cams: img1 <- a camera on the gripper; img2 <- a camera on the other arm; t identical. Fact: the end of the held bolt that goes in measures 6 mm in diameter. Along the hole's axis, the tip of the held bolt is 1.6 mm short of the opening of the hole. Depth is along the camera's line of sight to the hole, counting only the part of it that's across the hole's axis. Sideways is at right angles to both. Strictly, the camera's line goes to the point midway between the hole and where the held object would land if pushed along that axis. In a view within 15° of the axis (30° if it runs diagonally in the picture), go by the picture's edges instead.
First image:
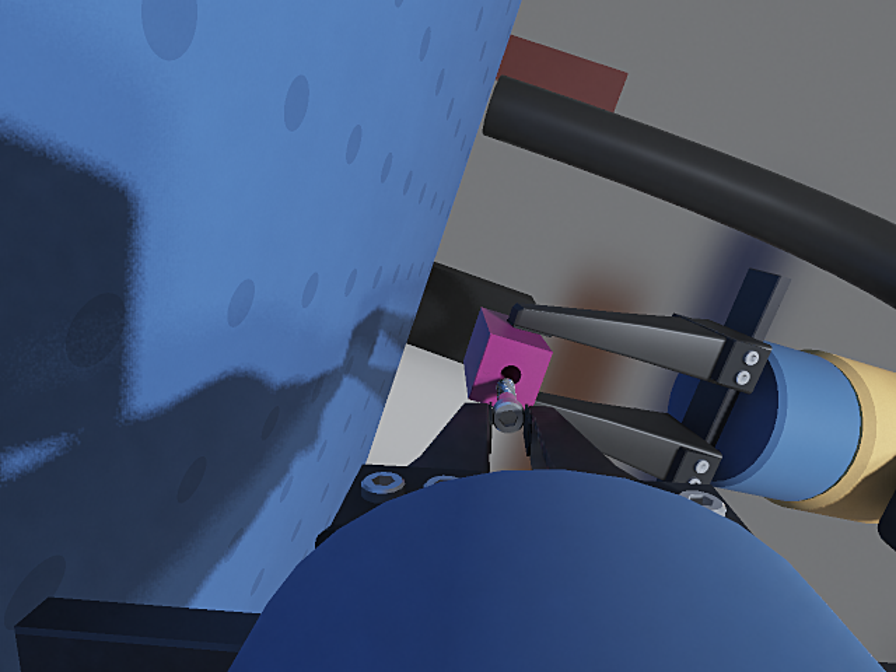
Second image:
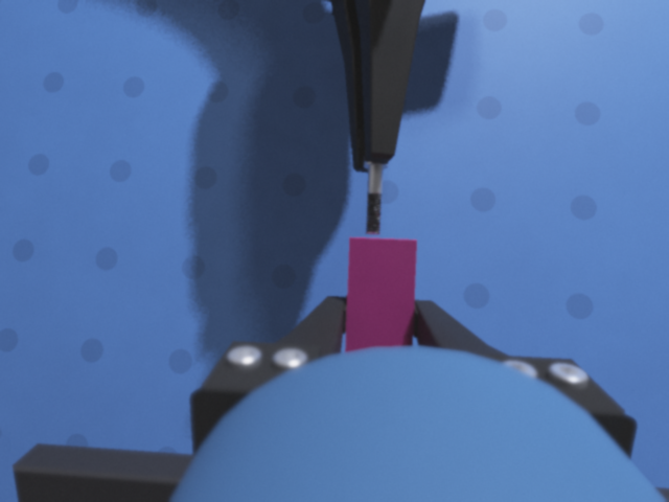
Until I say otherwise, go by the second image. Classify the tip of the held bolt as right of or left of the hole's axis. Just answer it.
left
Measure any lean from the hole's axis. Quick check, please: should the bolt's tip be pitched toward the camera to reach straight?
No
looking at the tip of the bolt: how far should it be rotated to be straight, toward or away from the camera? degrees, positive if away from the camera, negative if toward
+5°
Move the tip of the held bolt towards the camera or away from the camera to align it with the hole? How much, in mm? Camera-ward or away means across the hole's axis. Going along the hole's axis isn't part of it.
towards, 1 mm
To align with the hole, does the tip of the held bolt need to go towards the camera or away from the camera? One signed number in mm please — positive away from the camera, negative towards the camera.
-1
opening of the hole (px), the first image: [510, 375]
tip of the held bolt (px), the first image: [505, 386]
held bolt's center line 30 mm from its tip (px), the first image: [508, 418]
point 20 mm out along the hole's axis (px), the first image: [518, 396]
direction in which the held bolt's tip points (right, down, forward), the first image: [0.07, -0.21, 0.98]
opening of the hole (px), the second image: [382, 238]
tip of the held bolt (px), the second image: [372, 234]
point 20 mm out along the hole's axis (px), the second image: [384, 185]
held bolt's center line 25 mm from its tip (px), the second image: [375, 169]
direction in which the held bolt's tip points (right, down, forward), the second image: [-0.05, 1.00, -0.06]
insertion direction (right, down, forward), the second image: [-0.04, 1.00, 0.03]
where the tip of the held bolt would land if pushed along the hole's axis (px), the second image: [372, 238]
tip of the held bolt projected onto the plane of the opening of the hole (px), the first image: [504, 384]
